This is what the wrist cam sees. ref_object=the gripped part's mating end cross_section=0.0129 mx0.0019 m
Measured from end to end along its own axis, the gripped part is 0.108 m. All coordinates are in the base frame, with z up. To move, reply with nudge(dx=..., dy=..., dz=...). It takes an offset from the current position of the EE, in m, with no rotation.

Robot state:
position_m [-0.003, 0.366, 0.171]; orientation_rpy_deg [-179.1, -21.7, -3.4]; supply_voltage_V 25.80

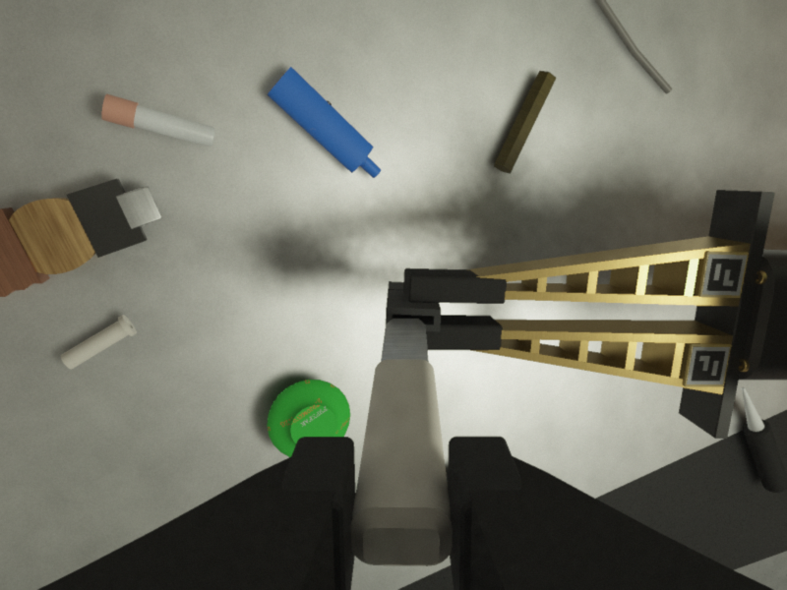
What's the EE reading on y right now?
0.366
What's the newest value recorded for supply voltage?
25.80 V
